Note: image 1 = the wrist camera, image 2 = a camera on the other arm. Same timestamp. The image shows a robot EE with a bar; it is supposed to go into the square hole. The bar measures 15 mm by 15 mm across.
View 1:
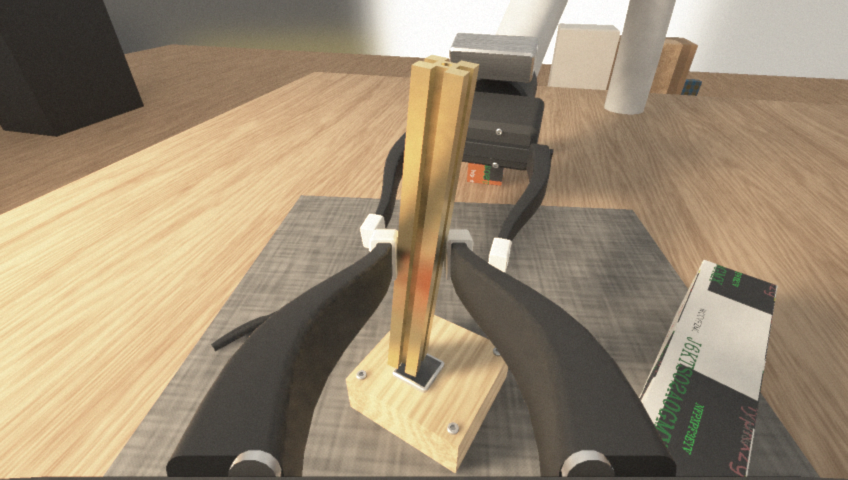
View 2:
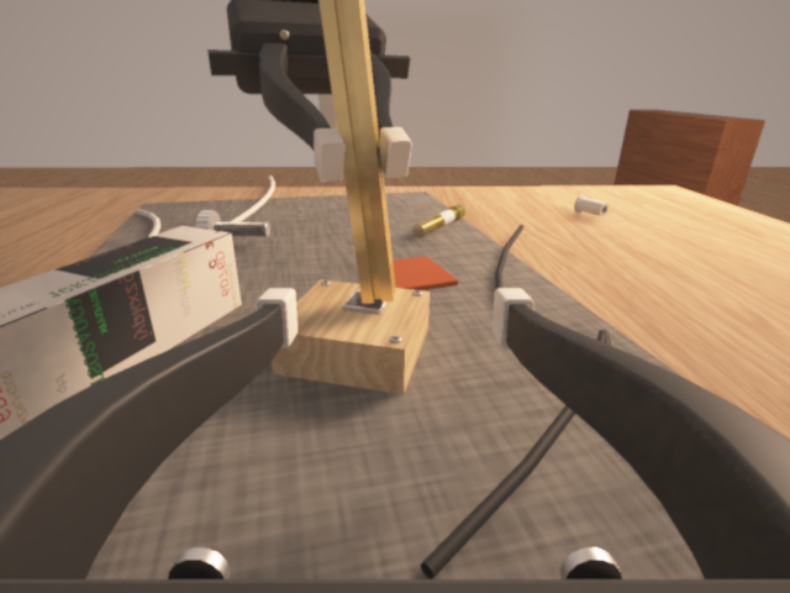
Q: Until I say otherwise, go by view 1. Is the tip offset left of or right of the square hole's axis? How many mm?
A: 6 mm left
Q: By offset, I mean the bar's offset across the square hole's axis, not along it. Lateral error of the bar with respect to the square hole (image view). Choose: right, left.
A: Left
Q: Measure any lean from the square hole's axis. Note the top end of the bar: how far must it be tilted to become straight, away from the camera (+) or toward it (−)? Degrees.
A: 4°
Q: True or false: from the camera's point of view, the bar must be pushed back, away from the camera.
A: False
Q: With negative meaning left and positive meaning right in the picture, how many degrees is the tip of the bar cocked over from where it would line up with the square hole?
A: -6°
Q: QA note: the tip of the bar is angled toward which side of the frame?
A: Left
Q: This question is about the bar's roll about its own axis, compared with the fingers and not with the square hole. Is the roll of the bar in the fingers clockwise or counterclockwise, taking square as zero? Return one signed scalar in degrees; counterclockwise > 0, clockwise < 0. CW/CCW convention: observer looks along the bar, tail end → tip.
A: -23
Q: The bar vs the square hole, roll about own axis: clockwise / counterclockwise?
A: Counterclockwise
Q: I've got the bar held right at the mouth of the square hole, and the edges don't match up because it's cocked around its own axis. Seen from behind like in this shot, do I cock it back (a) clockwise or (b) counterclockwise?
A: a
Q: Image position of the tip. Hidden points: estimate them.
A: (407, 358)
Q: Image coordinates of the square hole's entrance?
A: (418, 367)
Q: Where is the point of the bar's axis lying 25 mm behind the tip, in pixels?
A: (411, 326)
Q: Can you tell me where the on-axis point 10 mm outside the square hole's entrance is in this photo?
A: (418, 353)
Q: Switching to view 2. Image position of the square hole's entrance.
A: (367, 299)
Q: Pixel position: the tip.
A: (379, 296)
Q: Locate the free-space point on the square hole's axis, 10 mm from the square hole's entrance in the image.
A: (366, 281)
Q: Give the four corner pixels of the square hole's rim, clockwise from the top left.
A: (356, 291), (387, 294), (378, 308), (345, 304)
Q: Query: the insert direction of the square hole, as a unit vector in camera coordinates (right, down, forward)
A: [-0.01, 0.91, 0.42]
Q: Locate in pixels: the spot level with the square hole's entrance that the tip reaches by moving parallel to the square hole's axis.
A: (379, 300)
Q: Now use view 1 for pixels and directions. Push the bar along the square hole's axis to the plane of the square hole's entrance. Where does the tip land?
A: (407, 361)
